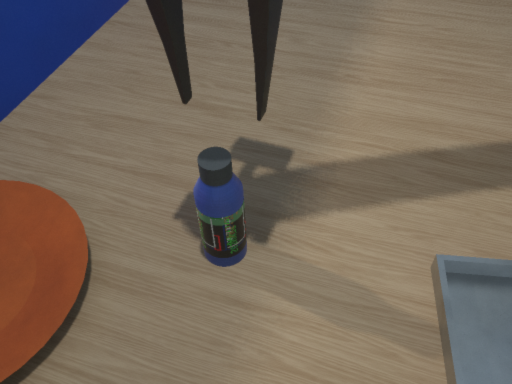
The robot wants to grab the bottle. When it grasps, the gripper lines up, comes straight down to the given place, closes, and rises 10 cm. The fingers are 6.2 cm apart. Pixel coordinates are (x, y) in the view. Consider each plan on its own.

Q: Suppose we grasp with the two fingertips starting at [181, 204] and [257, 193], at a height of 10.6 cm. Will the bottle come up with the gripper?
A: No.

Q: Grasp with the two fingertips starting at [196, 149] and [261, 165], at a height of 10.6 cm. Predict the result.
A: The fingers miss it, and close on air.

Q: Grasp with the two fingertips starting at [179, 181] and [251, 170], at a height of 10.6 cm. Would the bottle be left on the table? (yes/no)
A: no

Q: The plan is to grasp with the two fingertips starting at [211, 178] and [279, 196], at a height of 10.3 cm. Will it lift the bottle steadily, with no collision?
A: No.

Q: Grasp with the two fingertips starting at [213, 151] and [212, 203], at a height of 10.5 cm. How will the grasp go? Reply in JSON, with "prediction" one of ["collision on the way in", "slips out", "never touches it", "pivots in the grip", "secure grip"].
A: {"prediction": "secure grip"}

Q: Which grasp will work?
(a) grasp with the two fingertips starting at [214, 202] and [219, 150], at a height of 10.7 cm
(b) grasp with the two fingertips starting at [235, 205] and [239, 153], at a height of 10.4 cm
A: (a)
